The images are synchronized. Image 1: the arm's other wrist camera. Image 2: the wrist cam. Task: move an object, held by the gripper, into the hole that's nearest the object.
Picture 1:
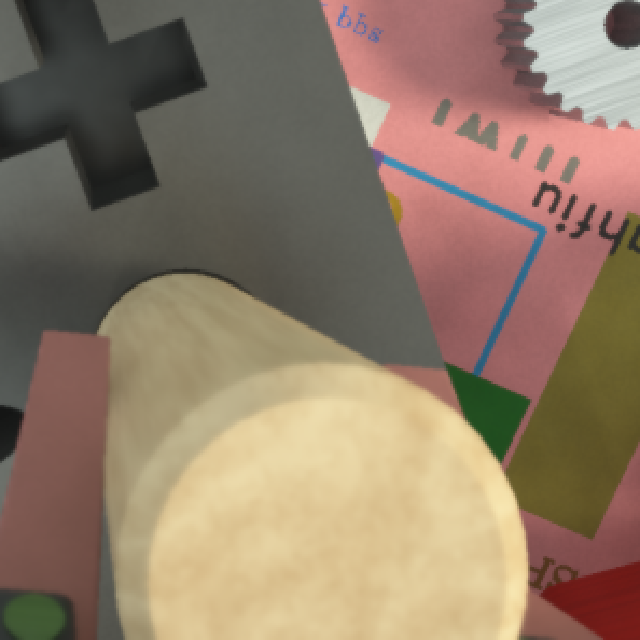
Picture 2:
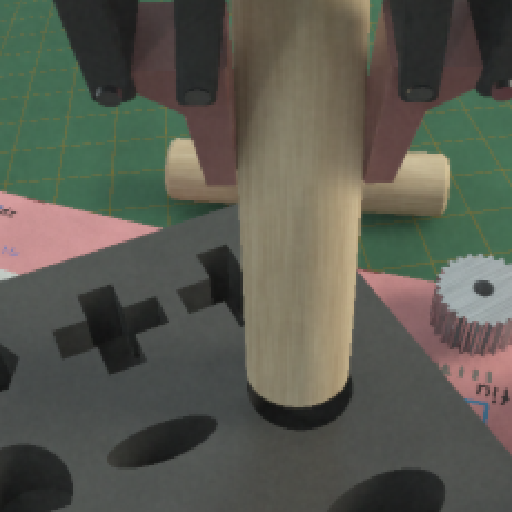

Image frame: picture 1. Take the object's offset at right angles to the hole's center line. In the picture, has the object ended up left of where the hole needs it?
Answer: Yes
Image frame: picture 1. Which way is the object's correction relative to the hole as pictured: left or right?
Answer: Right
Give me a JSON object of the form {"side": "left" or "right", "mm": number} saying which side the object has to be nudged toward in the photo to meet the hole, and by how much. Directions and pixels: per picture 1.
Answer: {"side": "right", "mm": 0.6}
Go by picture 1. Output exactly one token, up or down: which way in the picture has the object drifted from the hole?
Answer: up
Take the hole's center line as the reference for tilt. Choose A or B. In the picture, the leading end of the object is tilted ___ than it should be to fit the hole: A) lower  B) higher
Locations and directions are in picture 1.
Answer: A
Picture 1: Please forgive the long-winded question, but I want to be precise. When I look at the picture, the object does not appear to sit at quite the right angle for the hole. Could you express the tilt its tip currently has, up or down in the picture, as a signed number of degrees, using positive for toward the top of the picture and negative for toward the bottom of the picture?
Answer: -8°
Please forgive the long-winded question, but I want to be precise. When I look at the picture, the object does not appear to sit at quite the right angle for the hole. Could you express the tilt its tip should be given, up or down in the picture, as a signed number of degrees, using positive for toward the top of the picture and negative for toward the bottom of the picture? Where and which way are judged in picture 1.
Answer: +8°
